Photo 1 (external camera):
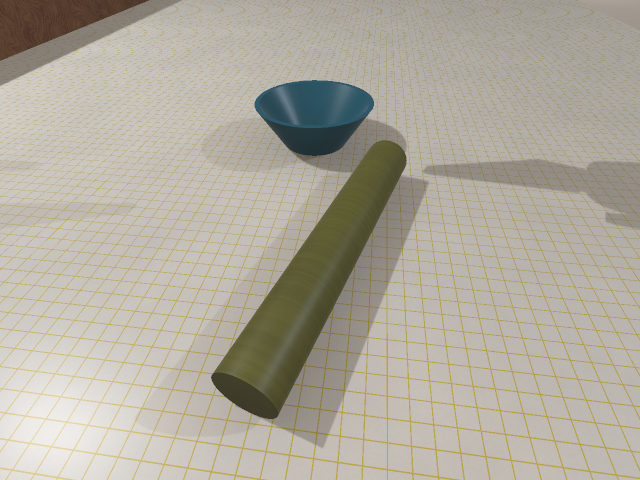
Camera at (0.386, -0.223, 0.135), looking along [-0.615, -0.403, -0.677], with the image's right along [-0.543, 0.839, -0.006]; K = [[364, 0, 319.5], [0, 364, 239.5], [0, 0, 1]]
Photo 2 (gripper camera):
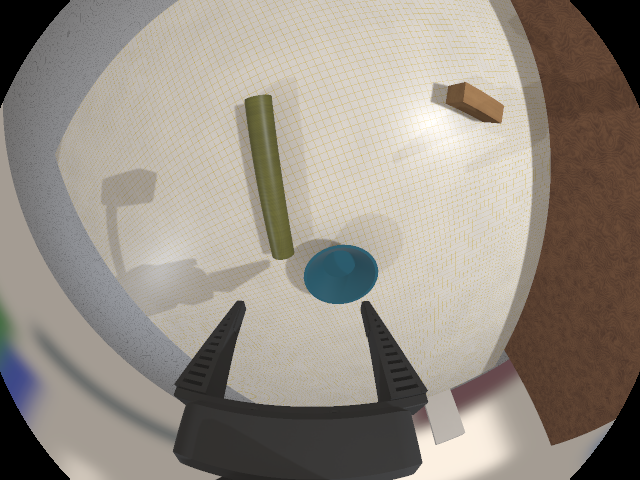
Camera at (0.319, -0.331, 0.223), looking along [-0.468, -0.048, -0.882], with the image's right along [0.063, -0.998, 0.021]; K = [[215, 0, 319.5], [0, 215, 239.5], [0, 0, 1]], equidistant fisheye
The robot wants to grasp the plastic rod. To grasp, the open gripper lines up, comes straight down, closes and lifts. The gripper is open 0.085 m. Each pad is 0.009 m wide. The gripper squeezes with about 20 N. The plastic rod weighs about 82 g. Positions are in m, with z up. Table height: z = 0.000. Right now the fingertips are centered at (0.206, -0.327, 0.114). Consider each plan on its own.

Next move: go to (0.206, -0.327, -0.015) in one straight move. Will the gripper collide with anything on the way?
Yes

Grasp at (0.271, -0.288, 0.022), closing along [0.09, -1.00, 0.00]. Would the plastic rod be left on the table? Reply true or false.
true

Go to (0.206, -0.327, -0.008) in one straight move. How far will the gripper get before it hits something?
About 0.083 m

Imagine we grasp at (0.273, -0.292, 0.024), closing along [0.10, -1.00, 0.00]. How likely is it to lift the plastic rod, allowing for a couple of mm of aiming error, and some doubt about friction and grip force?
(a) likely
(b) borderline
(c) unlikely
c

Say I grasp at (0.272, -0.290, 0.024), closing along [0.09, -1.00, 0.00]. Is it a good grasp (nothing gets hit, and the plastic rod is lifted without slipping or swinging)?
No

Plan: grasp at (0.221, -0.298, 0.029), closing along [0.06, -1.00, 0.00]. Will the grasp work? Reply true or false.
false

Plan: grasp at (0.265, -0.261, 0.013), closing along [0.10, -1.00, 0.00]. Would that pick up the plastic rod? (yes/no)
yes

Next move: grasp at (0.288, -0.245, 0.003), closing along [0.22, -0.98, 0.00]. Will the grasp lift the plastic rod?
No

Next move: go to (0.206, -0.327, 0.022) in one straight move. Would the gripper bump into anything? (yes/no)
yes

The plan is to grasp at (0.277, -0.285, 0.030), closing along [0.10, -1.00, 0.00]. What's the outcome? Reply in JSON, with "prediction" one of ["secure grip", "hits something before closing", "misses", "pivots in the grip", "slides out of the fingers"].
{"prediction": "misses"}

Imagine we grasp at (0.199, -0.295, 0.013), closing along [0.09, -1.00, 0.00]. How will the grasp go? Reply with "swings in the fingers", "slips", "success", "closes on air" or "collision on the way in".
collision on the way in
